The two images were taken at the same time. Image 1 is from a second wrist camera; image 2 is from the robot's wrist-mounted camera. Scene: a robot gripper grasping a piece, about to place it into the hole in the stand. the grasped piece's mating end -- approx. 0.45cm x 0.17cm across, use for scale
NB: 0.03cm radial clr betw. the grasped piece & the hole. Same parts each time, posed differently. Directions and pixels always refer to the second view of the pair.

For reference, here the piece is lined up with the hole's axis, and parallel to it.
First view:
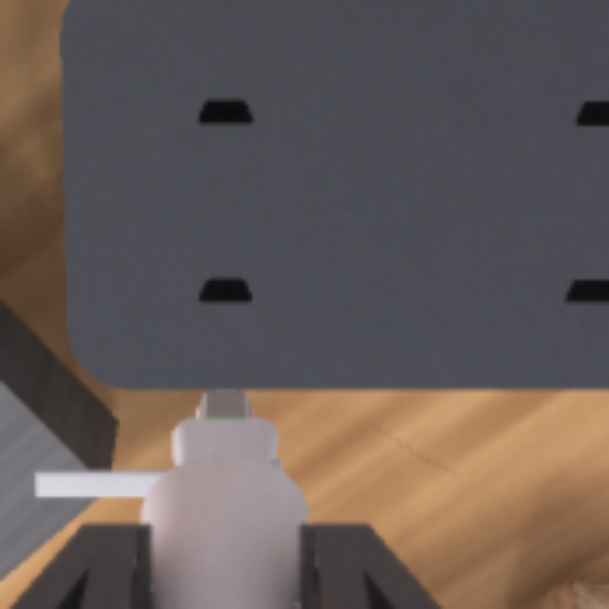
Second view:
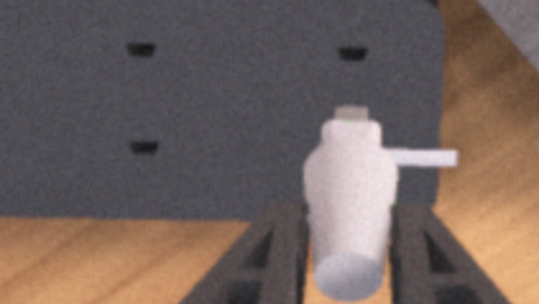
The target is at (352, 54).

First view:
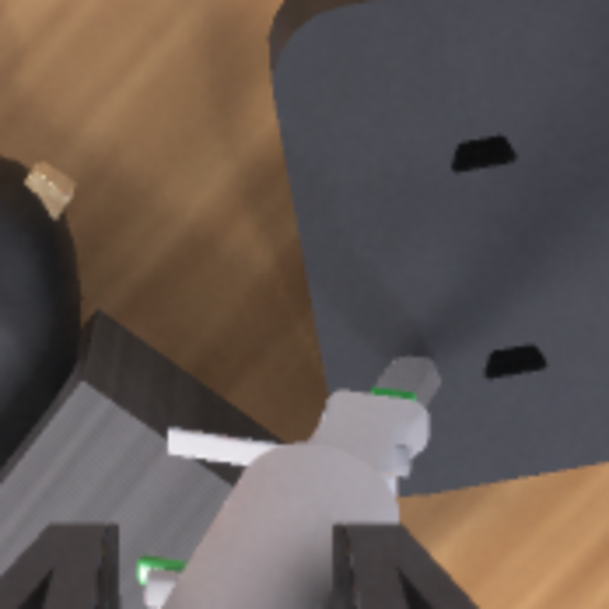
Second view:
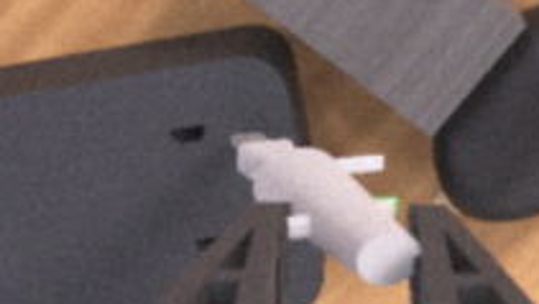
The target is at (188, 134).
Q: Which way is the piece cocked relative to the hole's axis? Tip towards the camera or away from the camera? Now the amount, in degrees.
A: away, 12 degrees
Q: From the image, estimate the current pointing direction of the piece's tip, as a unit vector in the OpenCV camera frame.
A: [-0.35, -0.18, 0.92]

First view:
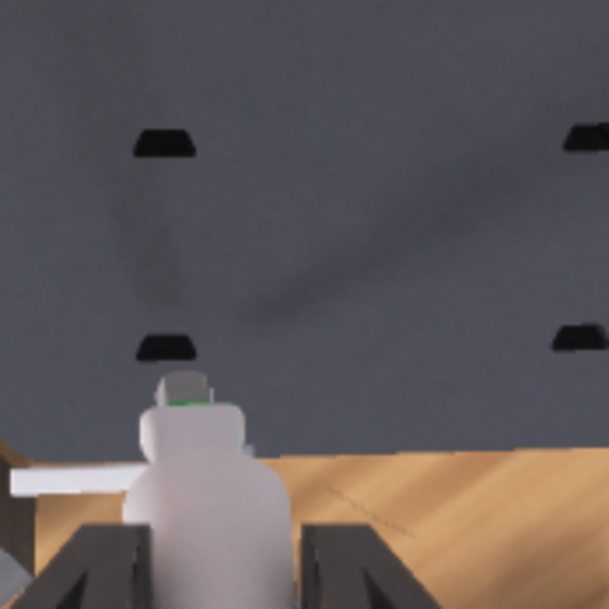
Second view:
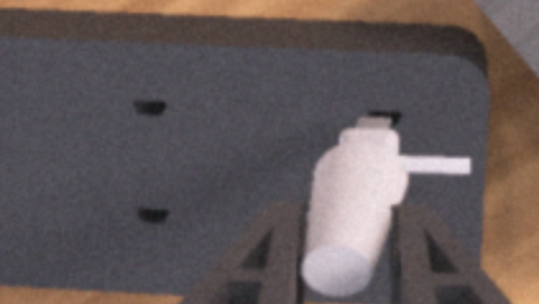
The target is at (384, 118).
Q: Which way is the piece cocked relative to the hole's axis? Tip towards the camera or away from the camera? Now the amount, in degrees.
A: away, 2 degrees
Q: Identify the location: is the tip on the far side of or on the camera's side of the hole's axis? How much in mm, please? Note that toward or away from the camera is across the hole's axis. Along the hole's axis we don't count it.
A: camera's side, 0.8 mm
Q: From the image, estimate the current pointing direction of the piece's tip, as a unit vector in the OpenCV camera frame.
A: [0.08, -0.24, 0.97]

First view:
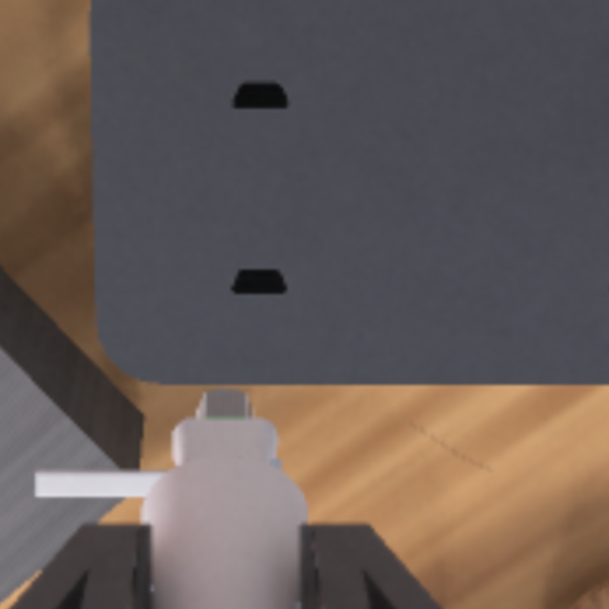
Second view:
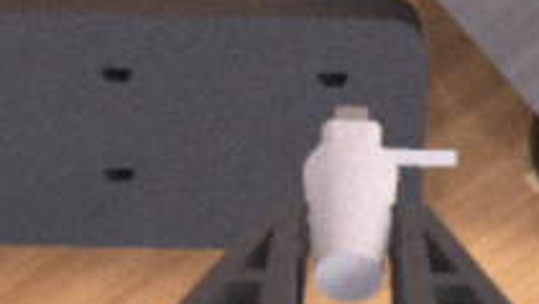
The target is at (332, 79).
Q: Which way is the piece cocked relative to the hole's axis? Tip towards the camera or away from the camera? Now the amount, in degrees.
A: 0 degrees
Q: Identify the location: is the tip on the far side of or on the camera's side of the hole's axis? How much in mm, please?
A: camera's side, 2.7 mm
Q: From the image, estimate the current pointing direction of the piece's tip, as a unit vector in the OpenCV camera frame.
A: [0.00, -0.28, 0.96]

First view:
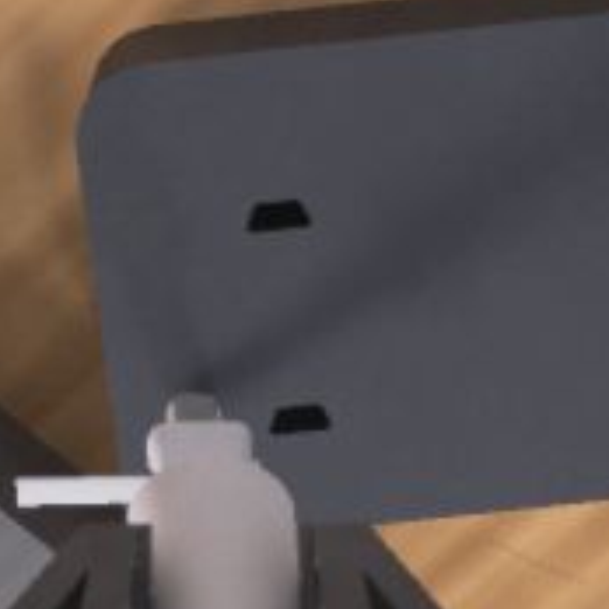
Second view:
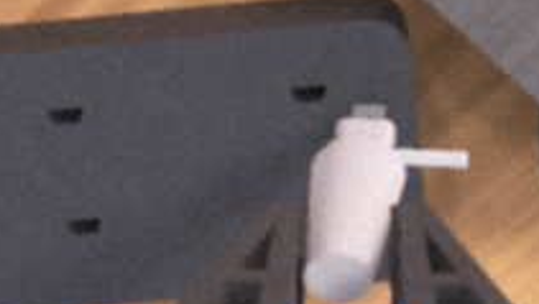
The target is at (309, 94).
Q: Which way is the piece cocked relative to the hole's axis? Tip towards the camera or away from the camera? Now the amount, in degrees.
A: towards, 1 degree
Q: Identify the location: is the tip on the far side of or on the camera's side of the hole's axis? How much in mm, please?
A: far side, 1.5 mm
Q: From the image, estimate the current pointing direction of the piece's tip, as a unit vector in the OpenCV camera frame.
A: [0.07, -0.29, 0.96]
